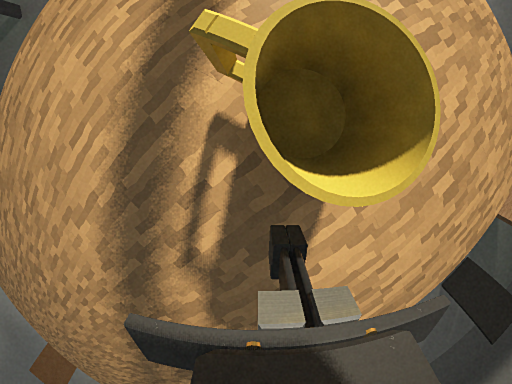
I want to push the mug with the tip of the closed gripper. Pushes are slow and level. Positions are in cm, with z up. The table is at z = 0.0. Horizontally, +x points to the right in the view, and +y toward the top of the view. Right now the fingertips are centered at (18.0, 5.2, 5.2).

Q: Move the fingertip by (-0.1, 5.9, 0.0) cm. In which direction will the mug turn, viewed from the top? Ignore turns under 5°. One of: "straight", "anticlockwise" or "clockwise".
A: clockwise
